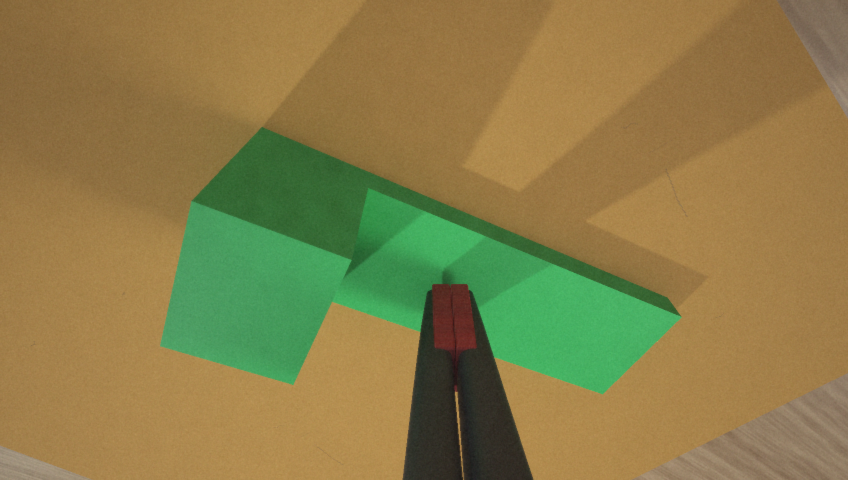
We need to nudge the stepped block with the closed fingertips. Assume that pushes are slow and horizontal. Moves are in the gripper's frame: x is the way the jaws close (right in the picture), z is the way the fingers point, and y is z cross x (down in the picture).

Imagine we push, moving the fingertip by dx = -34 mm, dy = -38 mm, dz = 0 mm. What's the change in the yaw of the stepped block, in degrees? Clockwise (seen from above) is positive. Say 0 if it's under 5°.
0
